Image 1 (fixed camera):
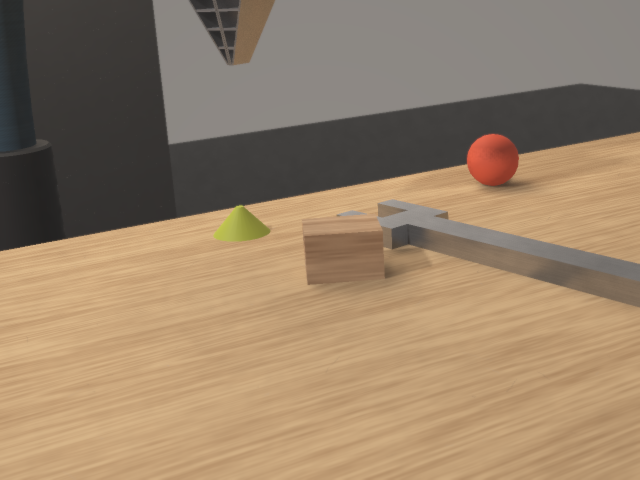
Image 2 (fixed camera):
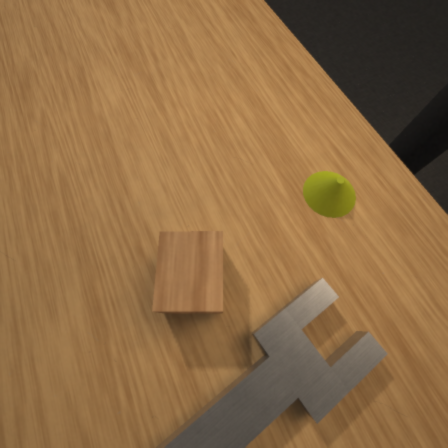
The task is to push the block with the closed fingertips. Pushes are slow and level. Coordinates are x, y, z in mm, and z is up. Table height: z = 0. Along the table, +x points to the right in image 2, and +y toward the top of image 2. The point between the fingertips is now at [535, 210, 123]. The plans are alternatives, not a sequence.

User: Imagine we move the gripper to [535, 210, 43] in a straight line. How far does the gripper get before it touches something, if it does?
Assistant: All the way

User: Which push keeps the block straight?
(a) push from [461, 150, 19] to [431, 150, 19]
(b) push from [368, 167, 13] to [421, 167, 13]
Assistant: (a)

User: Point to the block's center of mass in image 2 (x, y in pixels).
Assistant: [192, 273]

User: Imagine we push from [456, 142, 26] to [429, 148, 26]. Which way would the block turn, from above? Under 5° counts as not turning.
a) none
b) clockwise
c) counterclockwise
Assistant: a

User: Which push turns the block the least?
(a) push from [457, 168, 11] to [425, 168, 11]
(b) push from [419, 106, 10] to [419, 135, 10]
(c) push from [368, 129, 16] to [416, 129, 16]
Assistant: (b)

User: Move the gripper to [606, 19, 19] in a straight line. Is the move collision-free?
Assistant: No.
